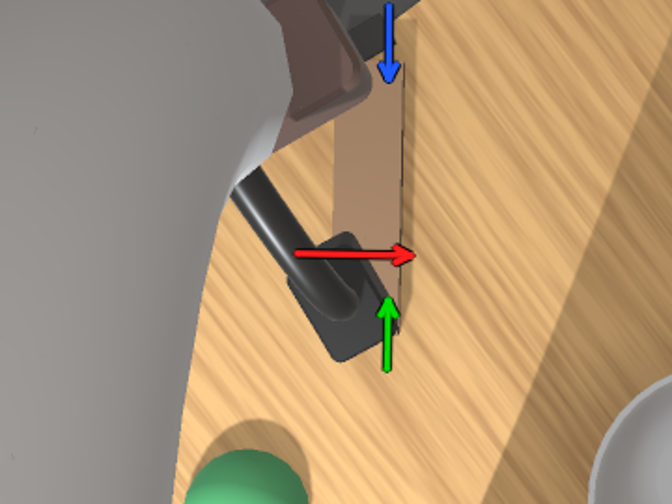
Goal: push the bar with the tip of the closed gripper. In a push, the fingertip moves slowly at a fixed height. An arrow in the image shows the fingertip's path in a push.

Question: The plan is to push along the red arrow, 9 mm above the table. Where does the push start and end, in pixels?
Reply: From (297, 253) to (410, 255)

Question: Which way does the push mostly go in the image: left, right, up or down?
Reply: right

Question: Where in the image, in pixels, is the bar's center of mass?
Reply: (368, 197)

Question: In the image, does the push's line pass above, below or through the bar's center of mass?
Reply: Below it

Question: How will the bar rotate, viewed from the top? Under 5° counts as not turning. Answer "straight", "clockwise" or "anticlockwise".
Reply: anticlockwise
